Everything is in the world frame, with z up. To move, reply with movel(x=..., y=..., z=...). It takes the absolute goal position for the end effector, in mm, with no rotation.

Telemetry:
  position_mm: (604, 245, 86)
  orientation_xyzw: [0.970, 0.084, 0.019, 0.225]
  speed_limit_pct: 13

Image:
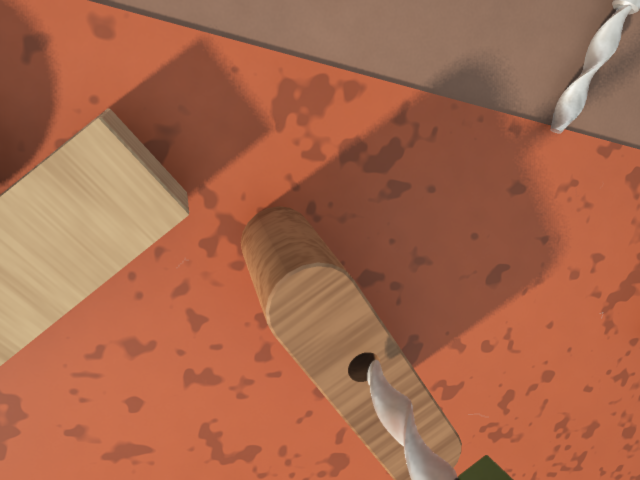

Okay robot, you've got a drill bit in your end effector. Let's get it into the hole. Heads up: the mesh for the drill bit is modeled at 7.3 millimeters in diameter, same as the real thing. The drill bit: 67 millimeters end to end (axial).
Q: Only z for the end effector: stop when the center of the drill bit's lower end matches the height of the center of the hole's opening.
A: movel(x=604, y=245, z=82)
